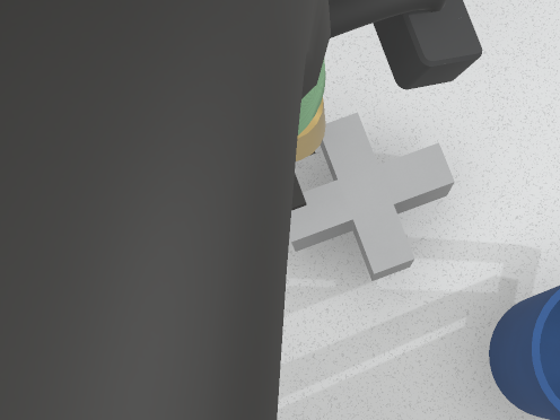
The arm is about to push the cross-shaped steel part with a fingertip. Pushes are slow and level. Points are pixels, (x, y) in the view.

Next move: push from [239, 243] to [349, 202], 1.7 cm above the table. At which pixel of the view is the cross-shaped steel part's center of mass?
[365, 198]

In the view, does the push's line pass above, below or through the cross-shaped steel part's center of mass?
Through it

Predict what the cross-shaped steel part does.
It slides along with almost no turn.
